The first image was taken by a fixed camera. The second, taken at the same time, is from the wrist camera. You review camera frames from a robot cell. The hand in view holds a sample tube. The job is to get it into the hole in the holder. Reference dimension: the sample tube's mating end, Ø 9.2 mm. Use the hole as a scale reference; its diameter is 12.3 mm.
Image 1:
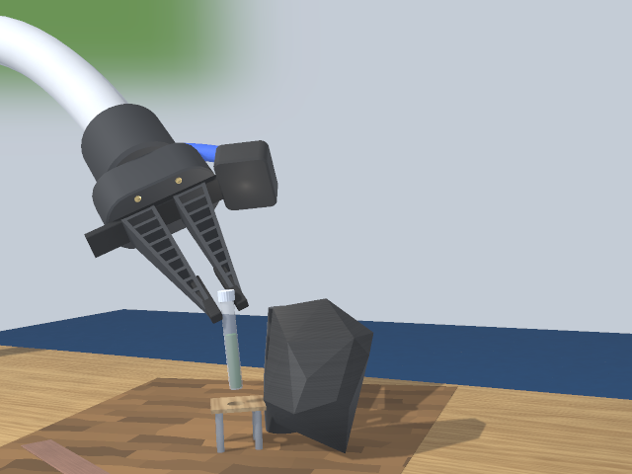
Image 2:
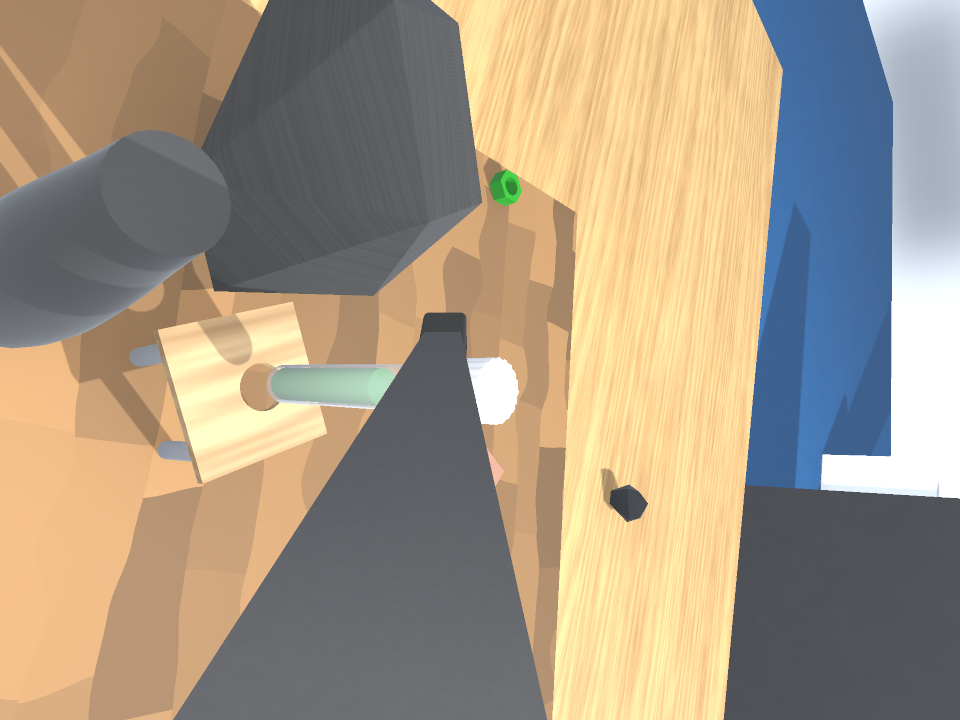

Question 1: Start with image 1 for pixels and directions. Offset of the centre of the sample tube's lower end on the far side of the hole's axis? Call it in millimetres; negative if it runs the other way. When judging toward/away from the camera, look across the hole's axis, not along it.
+0.5
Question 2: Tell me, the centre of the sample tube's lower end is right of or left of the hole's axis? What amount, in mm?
Right, 0.5 mm
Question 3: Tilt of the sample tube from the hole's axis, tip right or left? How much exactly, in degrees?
Right, 4 degrees
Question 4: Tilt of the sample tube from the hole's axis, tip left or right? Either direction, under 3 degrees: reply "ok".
Right
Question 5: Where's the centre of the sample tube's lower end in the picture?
[236, 388]
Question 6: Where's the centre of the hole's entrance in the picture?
[236, 403]
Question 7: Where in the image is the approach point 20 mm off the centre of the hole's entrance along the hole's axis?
[235, 374]
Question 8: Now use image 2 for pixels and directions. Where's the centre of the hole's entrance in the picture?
[263, 387]
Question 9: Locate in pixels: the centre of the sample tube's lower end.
[282, 383]
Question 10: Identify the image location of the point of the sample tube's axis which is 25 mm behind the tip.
[345, 385]
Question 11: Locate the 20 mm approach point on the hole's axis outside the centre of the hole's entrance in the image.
[306, 383]
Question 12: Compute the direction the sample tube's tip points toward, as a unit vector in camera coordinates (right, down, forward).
[-0.75, 0.01, 0.66]
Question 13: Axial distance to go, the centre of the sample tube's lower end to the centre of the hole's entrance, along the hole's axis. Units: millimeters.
10.2 mm
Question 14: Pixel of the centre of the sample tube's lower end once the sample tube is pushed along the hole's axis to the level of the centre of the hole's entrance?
[260, 385]
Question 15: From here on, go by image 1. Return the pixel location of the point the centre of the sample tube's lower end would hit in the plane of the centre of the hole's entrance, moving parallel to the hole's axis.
[236, 403]
